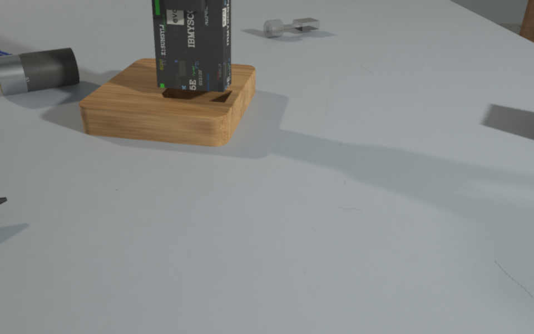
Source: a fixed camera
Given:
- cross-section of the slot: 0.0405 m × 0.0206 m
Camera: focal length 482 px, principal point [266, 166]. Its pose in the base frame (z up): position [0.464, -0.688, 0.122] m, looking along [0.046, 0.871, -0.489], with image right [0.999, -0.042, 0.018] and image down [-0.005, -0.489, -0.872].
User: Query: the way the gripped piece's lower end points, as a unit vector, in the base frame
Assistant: [-0.02, -0.08, -1.00]
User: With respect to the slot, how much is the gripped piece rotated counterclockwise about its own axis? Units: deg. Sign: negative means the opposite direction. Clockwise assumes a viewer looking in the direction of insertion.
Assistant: 0
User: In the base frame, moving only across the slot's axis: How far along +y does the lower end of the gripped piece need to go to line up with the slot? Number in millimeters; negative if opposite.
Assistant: +0.1
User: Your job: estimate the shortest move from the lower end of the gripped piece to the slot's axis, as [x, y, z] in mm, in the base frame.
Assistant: [0.3, 0.1, 0.0]
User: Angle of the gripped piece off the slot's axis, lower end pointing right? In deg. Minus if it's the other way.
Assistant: -1
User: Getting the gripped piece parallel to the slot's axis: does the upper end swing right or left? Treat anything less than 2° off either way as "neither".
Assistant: neither
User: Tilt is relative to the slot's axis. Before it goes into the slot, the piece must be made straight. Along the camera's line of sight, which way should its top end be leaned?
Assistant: Toward the camera
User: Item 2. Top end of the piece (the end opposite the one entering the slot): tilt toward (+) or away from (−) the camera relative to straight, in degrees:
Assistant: -4°
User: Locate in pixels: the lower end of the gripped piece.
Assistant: [195, 85]
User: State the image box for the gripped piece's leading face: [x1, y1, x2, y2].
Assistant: [157, 79, 231, 92]
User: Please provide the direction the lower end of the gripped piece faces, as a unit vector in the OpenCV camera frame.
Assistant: [-0.03, 0.91, 0.42]
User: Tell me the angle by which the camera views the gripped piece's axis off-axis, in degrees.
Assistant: 75
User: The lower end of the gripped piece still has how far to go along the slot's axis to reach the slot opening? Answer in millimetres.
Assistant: 5.3 mm
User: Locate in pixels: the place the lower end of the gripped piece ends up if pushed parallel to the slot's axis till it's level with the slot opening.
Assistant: [195, 93]
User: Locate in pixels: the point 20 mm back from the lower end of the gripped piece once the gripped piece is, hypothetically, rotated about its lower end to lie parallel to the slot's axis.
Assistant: [193, 52]
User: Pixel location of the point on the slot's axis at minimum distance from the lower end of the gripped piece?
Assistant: [195, 85]
